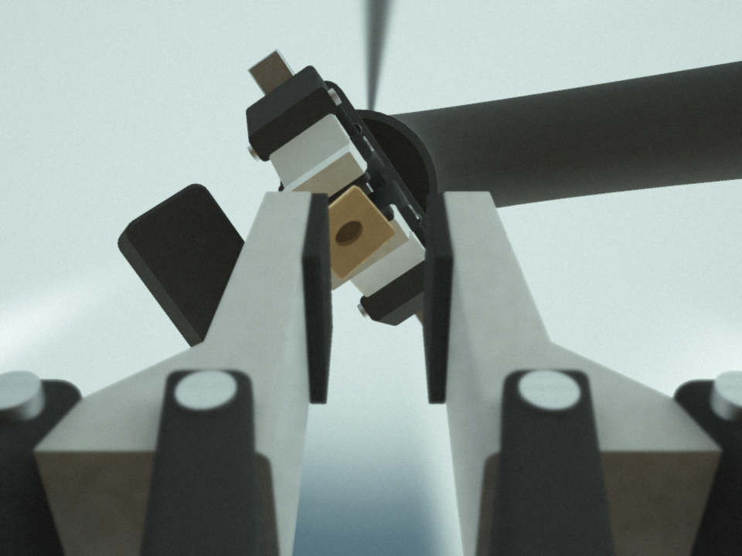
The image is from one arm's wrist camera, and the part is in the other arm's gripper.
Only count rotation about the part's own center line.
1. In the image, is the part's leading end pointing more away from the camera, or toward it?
Toward
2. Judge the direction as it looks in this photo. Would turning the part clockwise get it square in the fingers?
Yes
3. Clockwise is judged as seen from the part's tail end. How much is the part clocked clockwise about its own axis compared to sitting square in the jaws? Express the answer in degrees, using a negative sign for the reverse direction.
7
